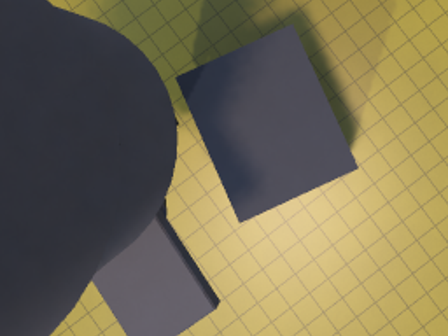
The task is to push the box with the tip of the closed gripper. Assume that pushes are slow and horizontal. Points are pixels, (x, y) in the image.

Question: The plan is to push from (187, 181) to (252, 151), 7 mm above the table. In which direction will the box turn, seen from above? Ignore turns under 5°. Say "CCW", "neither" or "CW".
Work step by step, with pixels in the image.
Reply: In the image, it goes mostly right.
The center of mass is at (271, 119). Projected to the push's height, it's at (275, 117).
The push's line passes below the center of mass.
Pushing right, below the center of mass, turns it counterclockwise.
Answer: CCW
